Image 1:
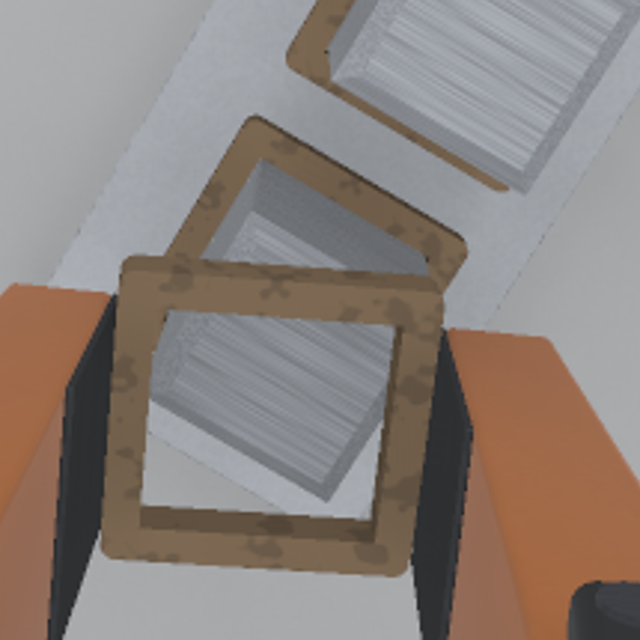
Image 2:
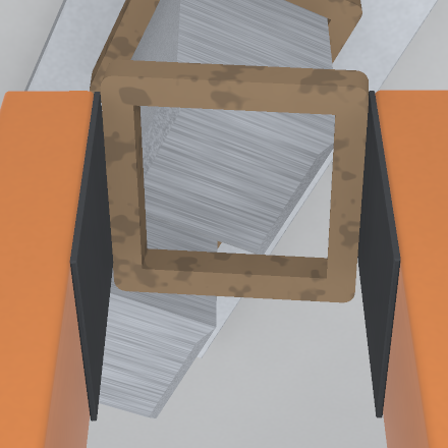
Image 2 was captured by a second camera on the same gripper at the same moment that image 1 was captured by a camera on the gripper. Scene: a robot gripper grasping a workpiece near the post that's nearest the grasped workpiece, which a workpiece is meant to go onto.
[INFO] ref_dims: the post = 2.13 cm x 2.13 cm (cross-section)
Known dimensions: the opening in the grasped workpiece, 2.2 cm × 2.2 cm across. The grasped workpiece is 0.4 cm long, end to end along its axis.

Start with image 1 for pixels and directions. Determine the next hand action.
Swing the workpiece's rear end 5.2 deg left and 7.3 deg toward the camera, pivoting on its leading end. Roll it 25.4 deg clockwise, as seen from its rear end. Move the workpiece 1.9 mm right and 3.3 mm toward the camera. Then push it straight on.

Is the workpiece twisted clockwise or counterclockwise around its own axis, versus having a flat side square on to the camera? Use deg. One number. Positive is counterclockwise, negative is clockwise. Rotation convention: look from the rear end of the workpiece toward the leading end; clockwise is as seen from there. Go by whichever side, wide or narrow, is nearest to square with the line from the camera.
-10.7

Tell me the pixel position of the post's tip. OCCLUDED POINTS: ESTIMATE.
[289, 365]

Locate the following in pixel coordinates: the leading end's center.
[266, 408]

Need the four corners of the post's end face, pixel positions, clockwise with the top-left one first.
[258, 243], [415, 336], [320, 484], [166, 394]

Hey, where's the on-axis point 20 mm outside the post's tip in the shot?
[285, 439]

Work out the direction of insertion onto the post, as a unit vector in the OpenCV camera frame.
[0.06, -0.17, 0.98]

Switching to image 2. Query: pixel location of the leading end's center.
[237, 176]

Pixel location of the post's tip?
[222, 181]

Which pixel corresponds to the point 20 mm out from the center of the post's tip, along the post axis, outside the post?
[221, 298]

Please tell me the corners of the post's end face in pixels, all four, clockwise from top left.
[184, 103], [318, 154], [255, 251], [128, 207]

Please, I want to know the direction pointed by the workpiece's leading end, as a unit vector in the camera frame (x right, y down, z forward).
[0.06, -0.57, 0.82]

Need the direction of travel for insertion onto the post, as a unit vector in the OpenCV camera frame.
[-0.03, -0.67, 0.75]

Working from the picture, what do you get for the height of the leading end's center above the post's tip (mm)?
3.2 mm

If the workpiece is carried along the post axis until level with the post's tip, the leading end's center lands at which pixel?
[237, 159]

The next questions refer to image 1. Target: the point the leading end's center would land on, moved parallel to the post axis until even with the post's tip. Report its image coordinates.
[267, 397]
